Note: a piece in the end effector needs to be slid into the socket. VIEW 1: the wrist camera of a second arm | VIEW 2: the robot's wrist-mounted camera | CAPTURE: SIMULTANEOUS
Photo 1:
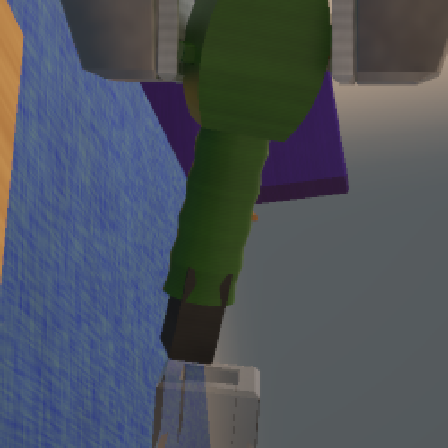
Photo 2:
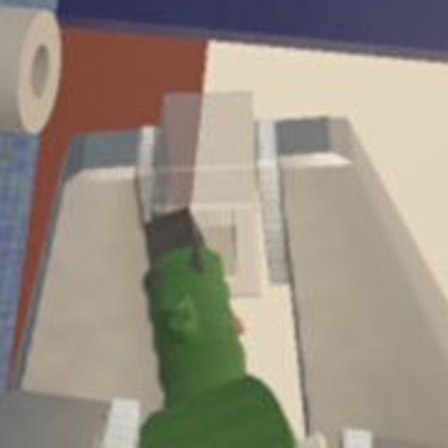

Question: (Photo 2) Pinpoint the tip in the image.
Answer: (174, 232)
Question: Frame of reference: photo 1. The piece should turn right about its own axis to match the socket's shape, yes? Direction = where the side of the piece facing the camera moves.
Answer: No
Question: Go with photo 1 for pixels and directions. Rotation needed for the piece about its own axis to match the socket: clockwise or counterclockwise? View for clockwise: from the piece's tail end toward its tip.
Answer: Clockwise
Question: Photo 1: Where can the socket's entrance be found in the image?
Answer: (210, 374)
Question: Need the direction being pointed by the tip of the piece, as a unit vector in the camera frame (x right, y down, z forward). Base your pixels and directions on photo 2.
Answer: [-0.10, -0.35, 0.93]
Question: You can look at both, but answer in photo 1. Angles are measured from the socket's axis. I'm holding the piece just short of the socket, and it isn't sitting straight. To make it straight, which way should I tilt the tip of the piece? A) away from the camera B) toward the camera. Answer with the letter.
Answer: B
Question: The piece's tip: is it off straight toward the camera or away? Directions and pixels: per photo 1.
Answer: Away, by 8°.
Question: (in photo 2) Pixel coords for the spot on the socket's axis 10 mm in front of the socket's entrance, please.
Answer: (203, 321)
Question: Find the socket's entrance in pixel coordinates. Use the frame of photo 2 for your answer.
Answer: (206, 253)
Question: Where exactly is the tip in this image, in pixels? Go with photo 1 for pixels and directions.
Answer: (185, 352)
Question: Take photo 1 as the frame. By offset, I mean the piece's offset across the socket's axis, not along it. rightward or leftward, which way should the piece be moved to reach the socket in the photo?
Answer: rightward
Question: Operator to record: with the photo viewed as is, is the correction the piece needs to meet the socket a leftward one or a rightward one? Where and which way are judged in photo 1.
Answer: Rightward
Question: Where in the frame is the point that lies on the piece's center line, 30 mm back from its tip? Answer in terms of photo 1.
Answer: (258, 28)
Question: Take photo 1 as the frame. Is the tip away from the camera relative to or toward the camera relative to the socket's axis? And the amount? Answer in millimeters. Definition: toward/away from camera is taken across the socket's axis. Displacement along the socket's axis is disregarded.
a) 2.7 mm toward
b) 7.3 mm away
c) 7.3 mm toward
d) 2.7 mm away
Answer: d
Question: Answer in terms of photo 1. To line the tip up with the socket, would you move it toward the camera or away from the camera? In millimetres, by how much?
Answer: Toward, 2.7 mm
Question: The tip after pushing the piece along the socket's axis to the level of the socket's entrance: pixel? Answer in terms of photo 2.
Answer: (174, 226)
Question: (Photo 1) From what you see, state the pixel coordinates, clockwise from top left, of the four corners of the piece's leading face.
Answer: (159, 339), (201, 345), (212, 365), (168, 359)
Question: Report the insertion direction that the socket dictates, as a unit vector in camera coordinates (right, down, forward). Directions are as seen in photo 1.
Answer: [-0.07, 1.00, -0.04]
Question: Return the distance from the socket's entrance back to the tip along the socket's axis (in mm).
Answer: 1.0 mm
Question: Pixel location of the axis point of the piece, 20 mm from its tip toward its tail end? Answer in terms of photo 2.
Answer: (210, 408)
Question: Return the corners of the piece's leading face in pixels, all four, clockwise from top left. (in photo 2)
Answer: (141, 223), (187, 204), (205, 241), (160, 260)
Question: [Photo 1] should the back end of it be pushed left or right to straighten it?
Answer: left
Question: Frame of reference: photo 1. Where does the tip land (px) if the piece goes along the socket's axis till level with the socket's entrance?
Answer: (184, 363)
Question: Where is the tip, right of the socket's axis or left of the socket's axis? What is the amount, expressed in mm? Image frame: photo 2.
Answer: Left, 2.7 mm
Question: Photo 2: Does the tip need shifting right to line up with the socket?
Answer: Yes
